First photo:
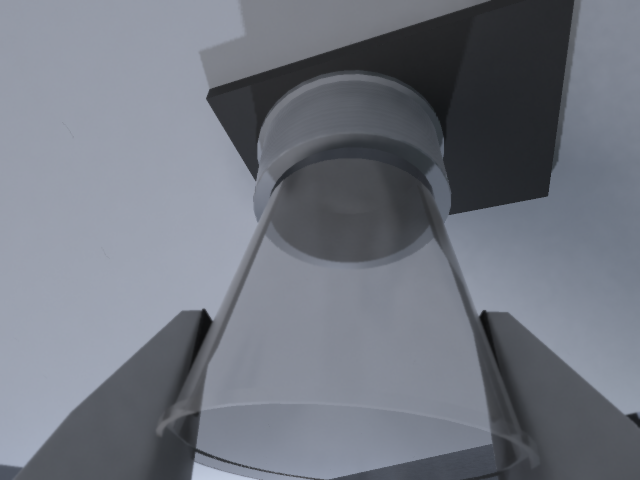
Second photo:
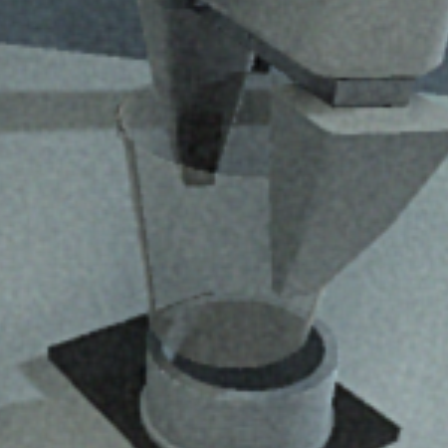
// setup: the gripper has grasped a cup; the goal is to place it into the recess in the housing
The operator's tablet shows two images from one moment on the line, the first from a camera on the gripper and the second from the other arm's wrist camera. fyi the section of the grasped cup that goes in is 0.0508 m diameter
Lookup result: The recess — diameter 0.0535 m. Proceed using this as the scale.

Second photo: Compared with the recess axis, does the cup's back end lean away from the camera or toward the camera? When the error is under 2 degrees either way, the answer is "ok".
Toward
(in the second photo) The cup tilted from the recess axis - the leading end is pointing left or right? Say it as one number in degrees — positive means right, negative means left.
-1.1
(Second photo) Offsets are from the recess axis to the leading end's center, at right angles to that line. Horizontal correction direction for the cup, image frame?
right
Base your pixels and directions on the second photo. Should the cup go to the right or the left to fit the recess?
It should go to the right.
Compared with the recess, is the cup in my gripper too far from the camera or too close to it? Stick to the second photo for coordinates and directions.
It's too close to the camera.
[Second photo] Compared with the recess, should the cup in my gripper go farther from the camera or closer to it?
It should go farther from the camera.
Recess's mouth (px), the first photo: (350, 214)
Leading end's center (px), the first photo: (350, 225)
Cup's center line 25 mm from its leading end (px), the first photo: (347, 297)
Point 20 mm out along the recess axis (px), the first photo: (351, 263)
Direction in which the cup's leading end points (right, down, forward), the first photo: [0.08, -0.77, 0.63]
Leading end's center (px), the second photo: (228, 318)
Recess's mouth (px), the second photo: (242, 342)
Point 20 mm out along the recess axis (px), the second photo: (248, 288)
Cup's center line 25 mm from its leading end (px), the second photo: (236, 248)
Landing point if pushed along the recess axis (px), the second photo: (226, 345)
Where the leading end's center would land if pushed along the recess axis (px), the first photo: (350, 201)
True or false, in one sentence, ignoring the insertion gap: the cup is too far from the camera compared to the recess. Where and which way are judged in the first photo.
False, it is not too far from the camera.
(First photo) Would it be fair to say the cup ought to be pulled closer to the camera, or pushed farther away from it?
pushed
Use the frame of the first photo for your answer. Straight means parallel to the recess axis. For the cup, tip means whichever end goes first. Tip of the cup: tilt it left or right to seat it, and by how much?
Left by 2.8°
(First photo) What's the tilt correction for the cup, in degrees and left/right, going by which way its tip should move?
2.8° left
